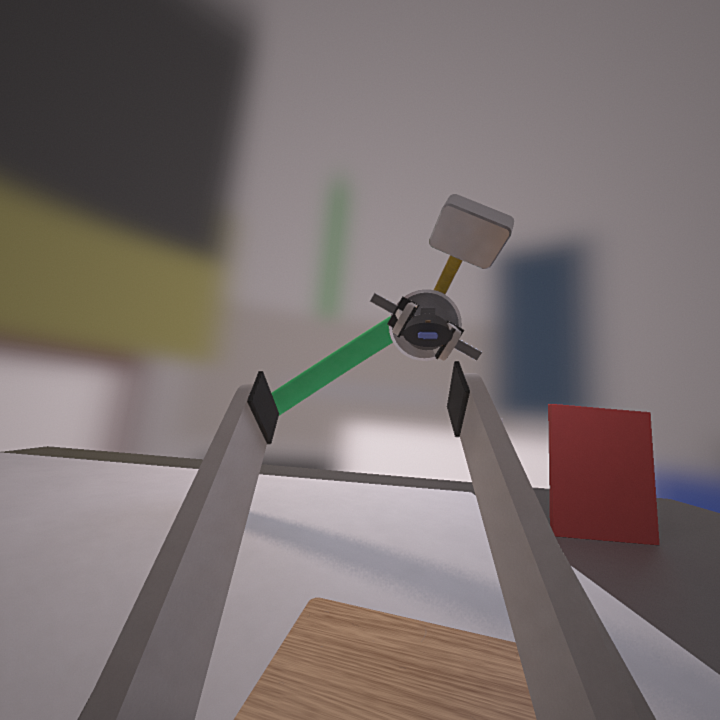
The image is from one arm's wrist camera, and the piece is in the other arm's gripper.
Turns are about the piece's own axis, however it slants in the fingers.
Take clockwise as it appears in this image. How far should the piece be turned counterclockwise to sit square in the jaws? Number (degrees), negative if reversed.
-27

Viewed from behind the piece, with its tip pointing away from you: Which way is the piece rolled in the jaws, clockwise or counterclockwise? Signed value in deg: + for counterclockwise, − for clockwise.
-27

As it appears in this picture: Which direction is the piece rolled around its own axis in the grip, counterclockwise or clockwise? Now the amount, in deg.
Counterclockwise, 27°
